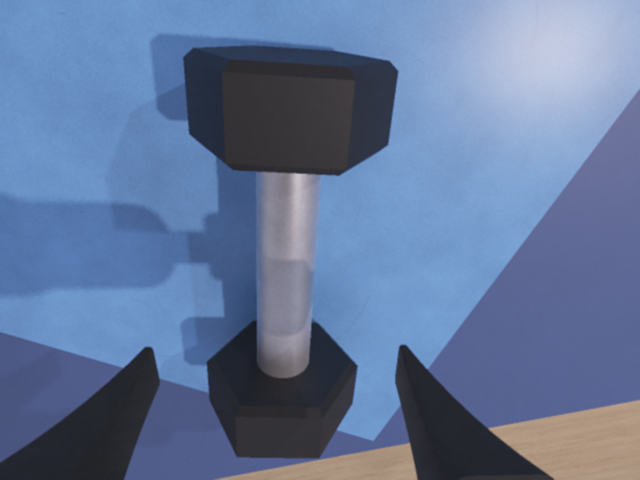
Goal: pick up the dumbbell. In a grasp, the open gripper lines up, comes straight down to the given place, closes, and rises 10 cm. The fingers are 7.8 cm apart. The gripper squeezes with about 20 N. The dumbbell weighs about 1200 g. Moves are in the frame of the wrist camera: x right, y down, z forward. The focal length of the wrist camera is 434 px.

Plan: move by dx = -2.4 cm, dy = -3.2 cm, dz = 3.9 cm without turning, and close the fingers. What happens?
It's held firmly, and lifts cleanly.

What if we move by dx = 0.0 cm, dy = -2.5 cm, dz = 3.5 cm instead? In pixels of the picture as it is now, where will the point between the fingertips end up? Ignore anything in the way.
[286, 278]
